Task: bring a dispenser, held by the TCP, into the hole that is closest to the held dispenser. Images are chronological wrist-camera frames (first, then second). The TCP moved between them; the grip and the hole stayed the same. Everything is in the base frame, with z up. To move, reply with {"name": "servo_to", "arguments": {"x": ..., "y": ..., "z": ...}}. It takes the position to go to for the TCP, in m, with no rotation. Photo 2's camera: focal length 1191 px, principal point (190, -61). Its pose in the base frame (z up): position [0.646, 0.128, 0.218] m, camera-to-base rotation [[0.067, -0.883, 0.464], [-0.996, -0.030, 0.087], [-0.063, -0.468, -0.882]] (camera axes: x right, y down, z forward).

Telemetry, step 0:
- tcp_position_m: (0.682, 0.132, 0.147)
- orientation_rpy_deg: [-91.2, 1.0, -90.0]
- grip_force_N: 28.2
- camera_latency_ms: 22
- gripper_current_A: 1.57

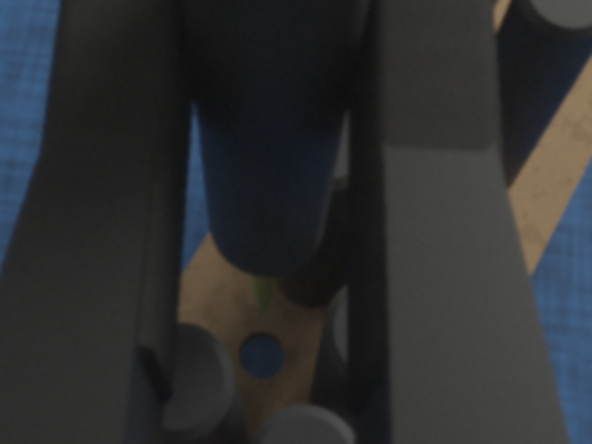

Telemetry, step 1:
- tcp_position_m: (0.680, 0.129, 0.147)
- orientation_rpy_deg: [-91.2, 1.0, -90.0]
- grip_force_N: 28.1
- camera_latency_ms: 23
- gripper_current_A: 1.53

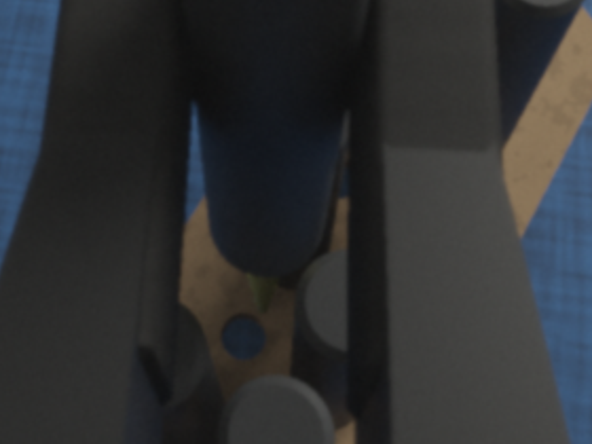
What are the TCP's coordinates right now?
(0.680, 0.129, 0.147)
